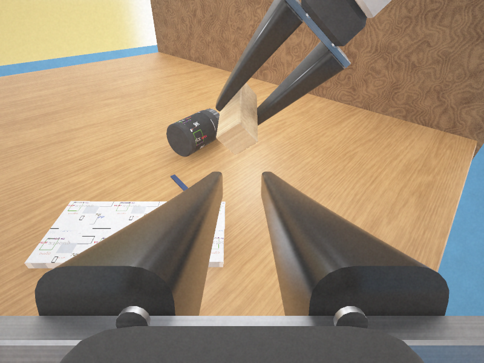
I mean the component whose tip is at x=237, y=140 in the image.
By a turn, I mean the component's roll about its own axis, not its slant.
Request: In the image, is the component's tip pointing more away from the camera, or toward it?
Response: toward
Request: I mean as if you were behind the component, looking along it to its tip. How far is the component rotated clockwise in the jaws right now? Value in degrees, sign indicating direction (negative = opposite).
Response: -11
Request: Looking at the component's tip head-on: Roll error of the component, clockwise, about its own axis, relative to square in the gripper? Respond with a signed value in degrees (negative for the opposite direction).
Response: 11
